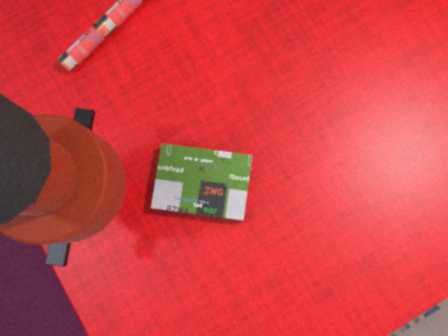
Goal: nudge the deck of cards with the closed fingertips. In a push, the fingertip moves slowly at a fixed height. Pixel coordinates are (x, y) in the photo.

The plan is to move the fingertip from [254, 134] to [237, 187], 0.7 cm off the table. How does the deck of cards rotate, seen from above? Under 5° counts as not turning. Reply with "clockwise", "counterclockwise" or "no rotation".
clockwise

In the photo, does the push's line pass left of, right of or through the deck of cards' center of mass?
Right of it
